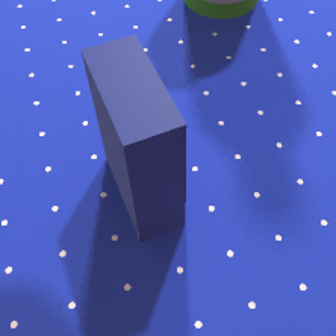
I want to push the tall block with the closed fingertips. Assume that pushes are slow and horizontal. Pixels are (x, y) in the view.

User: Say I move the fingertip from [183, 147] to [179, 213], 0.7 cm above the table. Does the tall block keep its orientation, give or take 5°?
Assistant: No.
